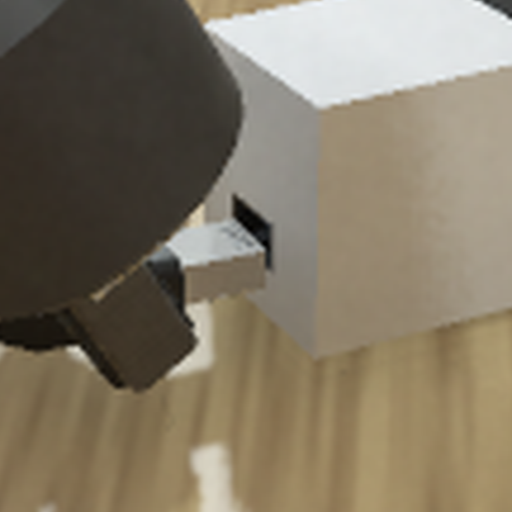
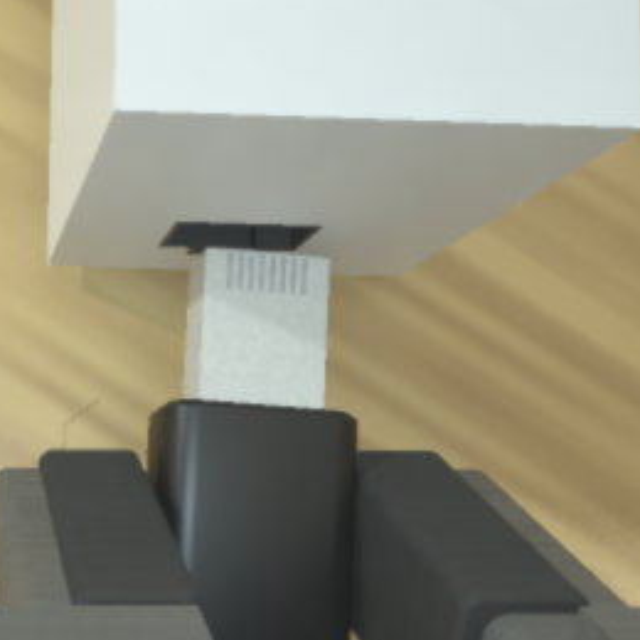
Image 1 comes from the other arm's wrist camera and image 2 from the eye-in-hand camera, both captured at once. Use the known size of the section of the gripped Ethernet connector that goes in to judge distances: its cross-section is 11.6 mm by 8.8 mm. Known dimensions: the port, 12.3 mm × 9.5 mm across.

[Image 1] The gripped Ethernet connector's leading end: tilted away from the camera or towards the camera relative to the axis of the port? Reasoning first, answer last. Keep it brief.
Leading end at (250, 253)
10 mm back along its center line: (192, 265)
If it were straight, that would be at (193, 267)
The difference has a component of 0.8 px away from the camera
At about 2.5 px/mm, that's 0.8 / 2.5 = 0.3 mm
Its tail end leans asin(0.3 / 10) = 2° that way, so its leading end points towards the camera
Answer: towards
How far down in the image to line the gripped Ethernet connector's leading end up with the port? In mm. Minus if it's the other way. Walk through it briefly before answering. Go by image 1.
Leading end at (250, 253), port at (252, 232)
Gap along the axis ≈ 1.6 mm
Pushed straight in, it lands at (259, 250)
Its miss has a component of 20.1 px down in the image
Scale that way ≈ 6.34 px/mm
Offset = 20.1 / 6.34 = 3.2 mm
Answer: -3.2
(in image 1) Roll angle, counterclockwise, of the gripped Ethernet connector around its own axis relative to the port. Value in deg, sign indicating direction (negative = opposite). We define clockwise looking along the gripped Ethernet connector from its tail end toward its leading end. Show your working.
Across its leading end, its midline runs from (250, 277) to (251, 228)
Matched to the port, that would run from (250, 277) to (251, 228)
So it's rolled about 0°
Answer: 0
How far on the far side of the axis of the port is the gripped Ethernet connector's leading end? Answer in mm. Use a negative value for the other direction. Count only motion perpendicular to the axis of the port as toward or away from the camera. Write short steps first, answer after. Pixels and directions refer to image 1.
Image 1: leading end at (250, 253), port at (252, 232)
Image 2: leading end at (257, 260), port at (237, 236)
Let g be the gap along the axis, d the offset away from image 1's camera, and s the offset downward in image 1
s ≈ 3.2 mm
In image 1 it looks 1.0 mm out along the axis: 0.91 g + 0.42 d = 1.0
In image 2 it looks 1.9 mm across the axis (right is positive): -0.97 d + 0.26 s = 1.9
Solving: g = 1.6 mm, d = -1.1 mm
Answer: -1.1
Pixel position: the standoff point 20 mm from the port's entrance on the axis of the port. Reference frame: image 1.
(137, 259)
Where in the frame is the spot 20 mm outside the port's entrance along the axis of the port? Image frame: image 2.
(236, 445)
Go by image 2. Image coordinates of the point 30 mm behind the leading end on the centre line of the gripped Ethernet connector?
(243, 570)
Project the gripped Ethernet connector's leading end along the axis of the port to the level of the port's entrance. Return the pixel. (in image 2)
(257, 243)
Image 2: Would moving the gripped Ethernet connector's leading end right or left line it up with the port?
left
